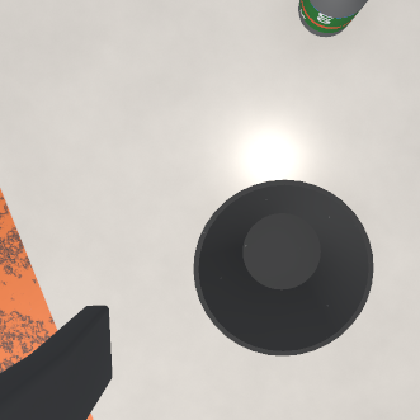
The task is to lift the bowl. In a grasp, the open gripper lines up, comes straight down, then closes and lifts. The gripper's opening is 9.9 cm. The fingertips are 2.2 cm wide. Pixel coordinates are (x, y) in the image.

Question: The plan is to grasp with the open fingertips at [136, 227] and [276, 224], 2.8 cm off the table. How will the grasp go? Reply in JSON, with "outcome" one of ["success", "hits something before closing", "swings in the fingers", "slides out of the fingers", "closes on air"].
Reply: {"outcome": "swings in the fingers"}
